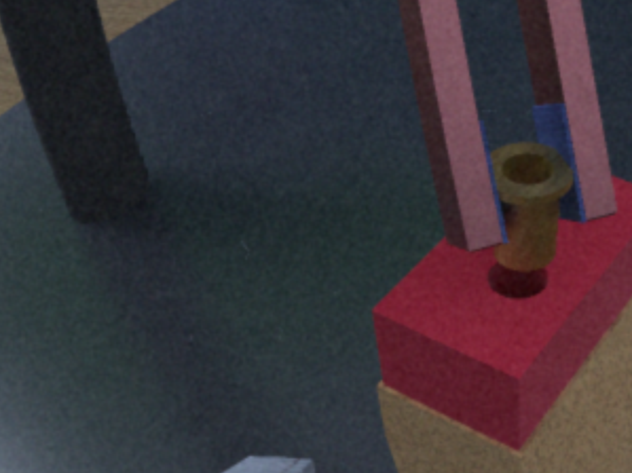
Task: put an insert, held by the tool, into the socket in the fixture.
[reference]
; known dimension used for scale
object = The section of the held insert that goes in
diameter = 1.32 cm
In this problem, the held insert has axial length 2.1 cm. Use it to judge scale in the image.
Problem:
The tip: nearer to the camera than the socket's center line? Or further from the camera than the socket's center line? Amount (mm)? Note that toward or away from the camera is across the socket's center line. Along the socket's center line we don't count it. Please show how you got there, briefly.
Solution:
Tip at [524, 249], socket at [518, 277]
Gap along the axis ≈ 10.4 mm
Pushed straight in, it lands at [523, 285]
Its miss has a component of 8.0 px nearer to the camera
Scale that way ≈ 3.17 px/mm
Offset = 8.0 / 3.17 = 2.5 mm
Answer: 2.5 mm nearer

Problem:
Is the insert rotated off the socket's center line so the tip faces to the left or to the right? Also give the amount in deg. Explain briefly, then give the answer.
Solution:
Tip at [524, 249]
20 mm back along its center line: [527, 172]
If it were straight, that would be at [527, 172]
The difference has a component of 0.0 px to the right
At about 5.15 px/mm, that's 0.0 / 5.15 = 0.0 mm
Its back end leans asin(0.0 / 20) = 0° that way
Answer: 0 deg

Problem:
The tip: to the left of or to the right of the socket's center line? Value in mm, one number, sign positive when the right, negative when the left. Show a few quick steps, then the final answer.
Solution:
Tip at [524, 249], socket at [518, 277]
Gap along the axis ≈ 10.4 mm
Pushed straight in, it lands at [523, 285]
Its miss has a component of 5.7 px to the right
Scale that way ≈ 4.59 px/mm
Offset = 5.7 / 4.59 = 1.2 mm
Answer: 1.2
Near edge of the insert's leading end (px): [524, 271]
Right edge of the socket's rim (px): [548, 278]
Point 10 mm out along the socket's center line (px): [518, 242]
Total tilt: 0 deg
